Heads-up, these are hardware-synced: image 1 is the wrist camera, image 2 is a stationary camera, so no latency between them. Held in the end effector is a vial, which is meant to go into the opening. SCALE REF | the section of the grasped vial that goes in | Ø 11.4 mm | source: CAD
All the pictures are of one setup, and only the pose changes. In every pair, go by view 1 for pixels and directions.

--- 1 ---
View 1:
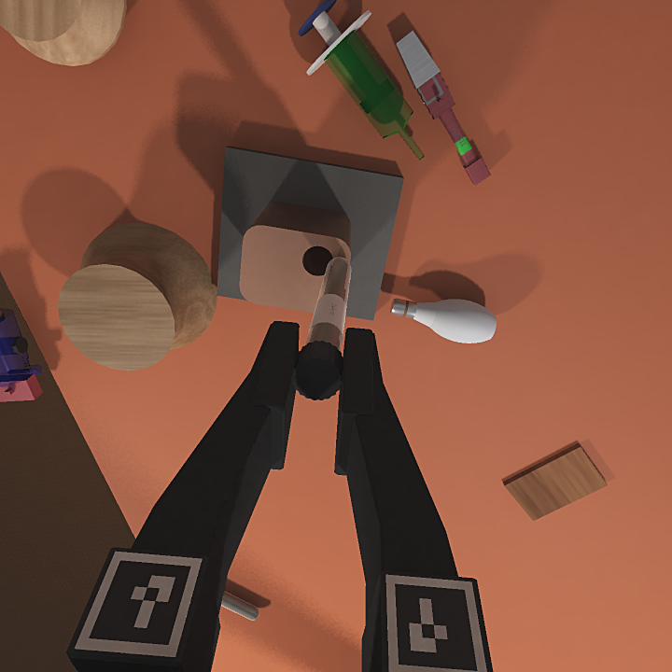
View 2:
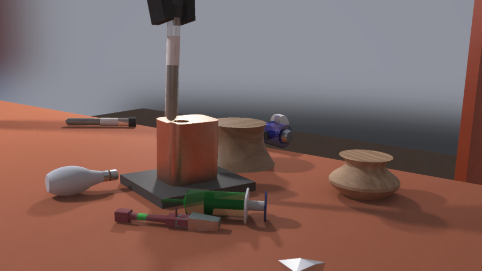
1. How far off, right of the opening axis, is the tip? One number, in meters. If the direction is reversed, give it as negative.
0.0104
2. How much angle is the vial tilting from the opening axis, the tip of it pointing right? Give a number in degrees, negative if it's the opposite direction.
2.2
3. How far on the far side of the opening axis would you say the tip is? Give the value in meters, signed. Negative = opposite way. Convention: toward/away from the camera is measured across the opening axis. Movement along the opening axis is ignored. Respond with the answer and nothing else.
0.0004
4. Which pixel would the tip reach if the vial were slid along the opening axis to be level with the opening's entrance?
(339,265)
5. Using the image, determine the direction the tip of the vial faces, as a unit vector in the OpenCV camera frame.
[0.07, -0.45, 0.89]

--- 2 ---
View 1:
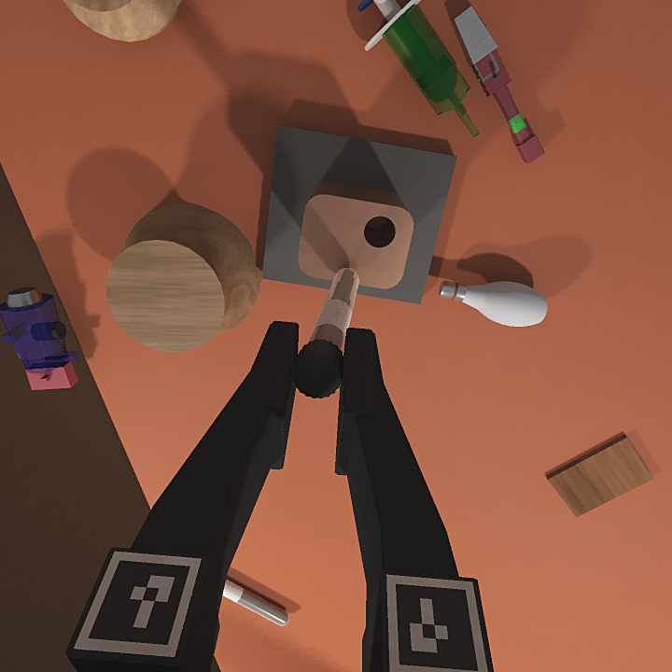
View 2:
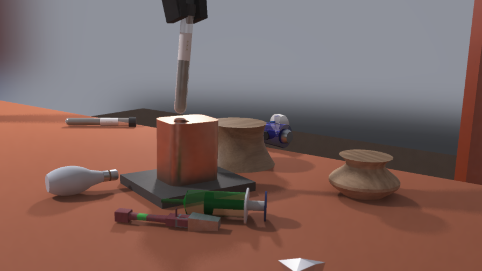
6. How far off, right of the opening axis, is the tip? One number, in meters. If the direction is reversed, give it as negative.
-0.0145
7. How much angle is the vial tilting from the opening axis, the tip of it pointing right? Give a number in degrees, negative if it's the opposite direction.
4.7
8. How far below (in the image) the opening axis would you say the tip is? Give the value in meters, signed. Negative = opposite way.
0.0205
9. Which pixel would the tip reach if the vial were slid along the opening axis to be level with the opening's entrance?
(347,275)
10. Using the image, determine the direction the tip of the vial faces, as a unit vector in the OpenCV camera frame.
[0.11, -0.39, 0.91]

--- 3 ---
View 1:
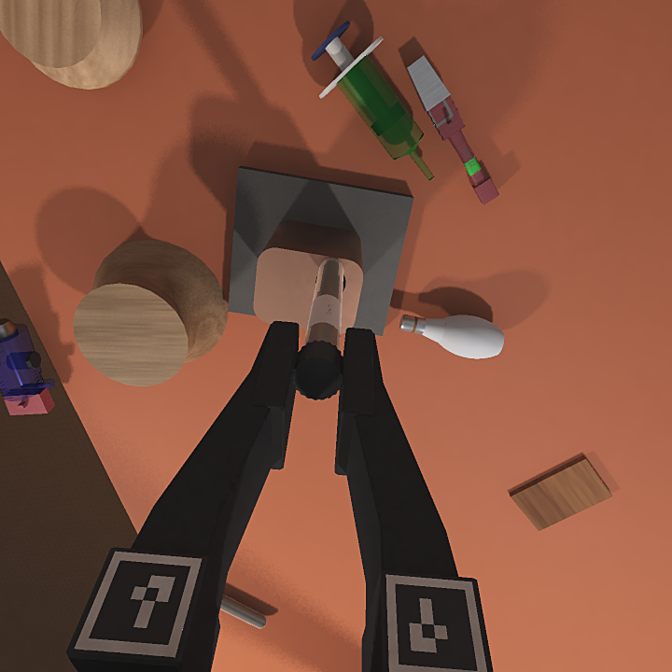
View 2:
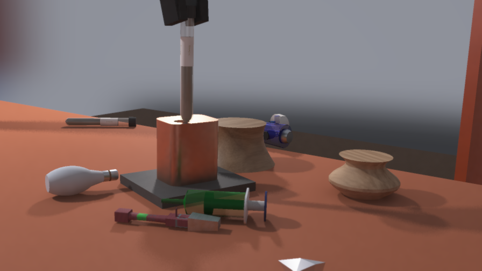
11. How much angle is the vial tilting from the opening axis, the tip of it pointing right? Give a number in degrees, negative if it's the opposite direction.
0.0
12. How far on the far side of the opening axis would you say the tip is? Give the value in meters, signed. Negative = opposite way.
-0.0077
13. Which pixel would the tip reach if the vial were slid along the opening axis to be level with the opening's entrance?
(331,267)
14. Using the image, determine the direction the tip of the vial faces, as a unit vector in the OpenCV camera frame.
[0.03, -0.44, 0.90]

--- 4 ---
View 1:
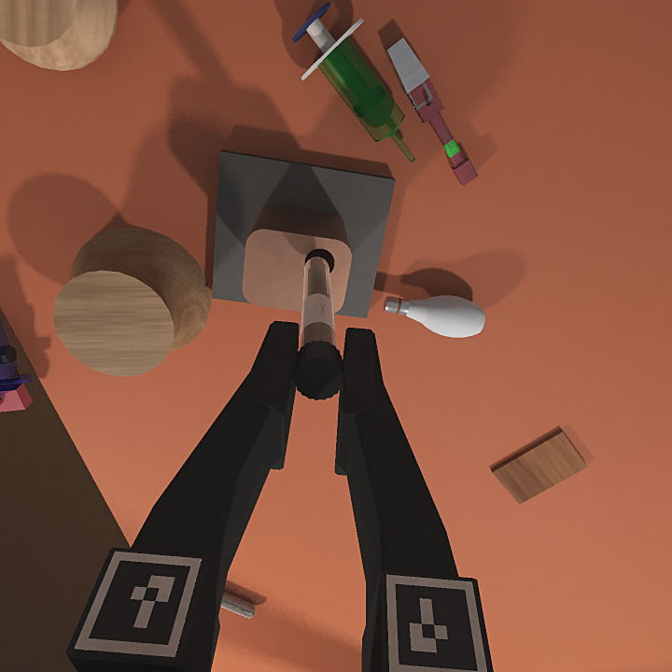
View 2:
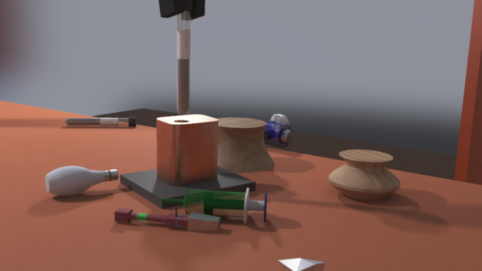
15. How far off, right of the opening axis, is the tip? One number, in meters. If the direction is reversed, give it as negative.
-0.0014
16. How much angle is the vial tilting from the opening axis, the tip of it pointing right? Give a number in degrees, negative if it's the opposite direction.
0.0
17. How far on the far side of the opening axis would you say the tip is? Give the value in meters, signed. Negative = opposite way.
-0.0008
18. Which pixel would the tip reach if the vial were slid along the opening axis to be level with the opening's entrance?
(316,261)
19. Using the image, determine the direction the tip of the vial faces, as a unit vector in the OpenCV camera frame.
[-0.04, -0.45, 0.89]

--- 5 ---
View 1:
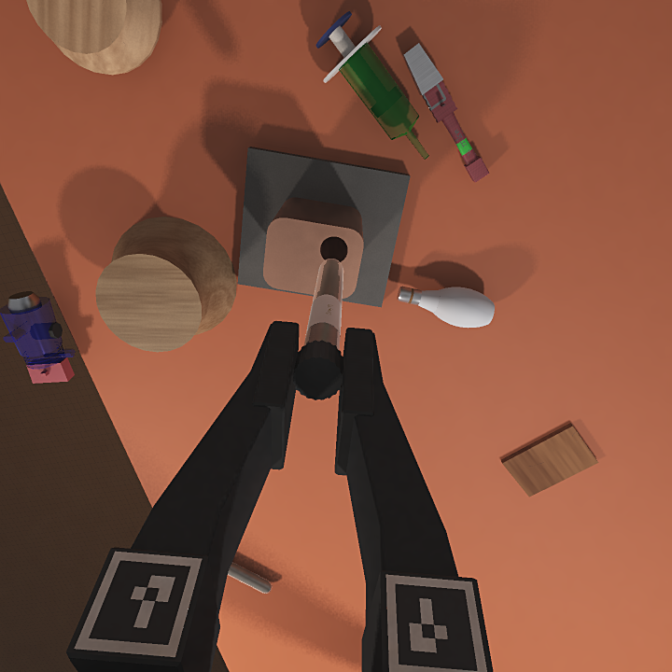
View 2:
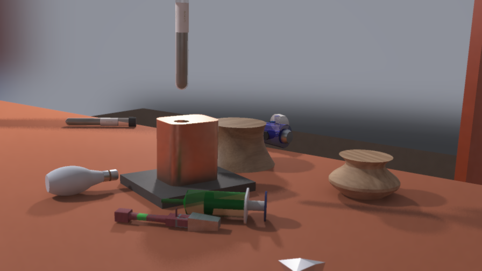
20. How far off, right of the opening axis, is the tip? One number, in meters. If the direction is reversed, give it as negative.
0.0000
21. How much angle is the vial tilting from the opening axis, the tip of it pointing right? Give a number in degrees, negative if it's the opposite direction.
0.0
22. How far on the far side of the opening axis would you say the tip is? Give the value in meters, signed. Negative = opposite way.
0.0000
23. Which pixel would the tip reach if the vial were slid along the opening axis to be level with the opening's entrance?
(333,250)
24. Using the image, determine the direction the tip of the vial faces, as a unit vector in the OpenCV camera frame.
[0.03, -0.44, 0.90]
